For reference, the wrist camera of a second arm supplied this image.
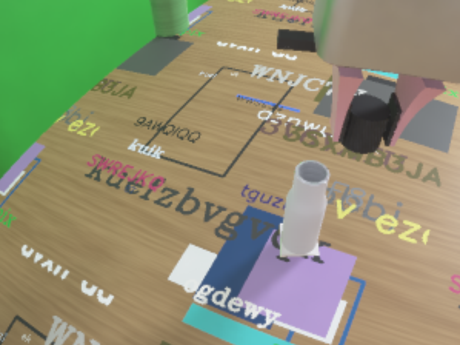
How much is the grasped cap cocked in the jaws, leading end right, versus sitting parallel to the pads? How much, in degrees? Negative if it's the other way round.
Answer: 0
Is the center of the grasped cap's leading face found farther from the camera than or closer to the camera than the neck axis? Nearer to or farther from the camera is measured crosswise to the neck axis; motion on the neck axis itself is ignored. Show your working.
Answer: Leading end at (359, 139), neck at (312, 172)
Gap along the axis ≈ 6.6 mm
Pushed straight on, it lands at (356, 148)
Its miss has a component of 33.8 px farther from the camera
Scale that way ≈ 1.27 px/mm
Offset = 33.8 / 1.27 = 26.6 mm
=> farther
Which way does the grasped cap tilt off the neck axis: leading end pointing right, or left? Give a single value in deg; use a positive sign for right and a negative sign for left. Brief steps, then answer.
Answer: Leading end at (359, 139)
20 mm back along its center line: (367, 110)
If it were straight, that would be at (367, 110)
The difference has a component of 0.0 px left
At about 1.96 px/mm, that's 0.0 / 1.96 = 0.0 mm
Its back end leans asin(0.0 / 20) = 0° that way
=> 0
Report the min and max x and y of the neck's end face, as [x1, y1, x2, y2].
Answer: [295, 159, 329, 185]
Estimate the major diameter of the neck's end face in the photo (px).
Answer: 35 px
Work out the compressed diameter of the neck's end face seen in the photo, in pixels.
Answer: 25 px
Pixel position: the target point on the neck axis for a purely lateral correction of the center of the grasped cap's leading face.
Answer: (314, 162)
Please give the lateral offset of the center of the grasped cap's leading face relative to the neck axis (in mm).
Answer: 32.9 mm
